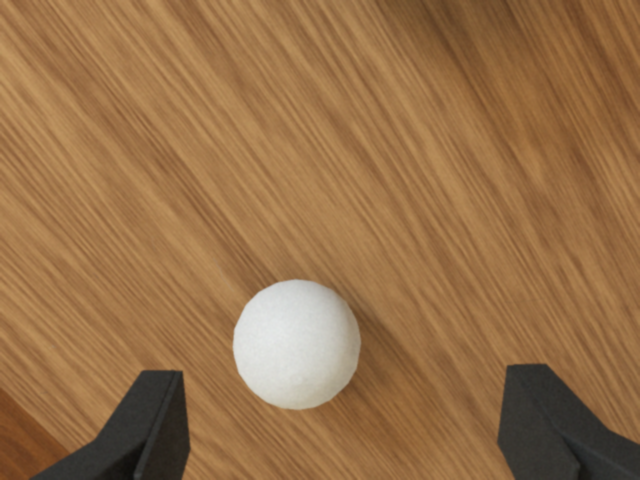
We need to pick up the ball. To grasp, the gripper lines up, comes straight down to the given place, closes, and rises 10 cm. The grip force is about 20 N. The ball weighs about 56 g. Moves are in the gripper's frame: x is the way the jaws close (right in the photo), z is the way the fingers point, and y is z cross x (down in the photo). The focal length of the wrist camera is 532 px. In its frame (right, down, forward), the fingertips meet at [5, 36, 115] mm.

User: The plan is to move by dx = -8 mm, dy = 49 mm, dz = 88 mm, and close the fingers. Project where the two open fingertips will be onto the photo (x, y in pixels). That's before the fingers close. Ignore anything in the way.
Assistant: [223, 375] and [392, 372]

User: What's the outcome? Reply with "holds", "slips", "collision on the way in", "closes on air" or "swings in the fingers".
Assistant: slips
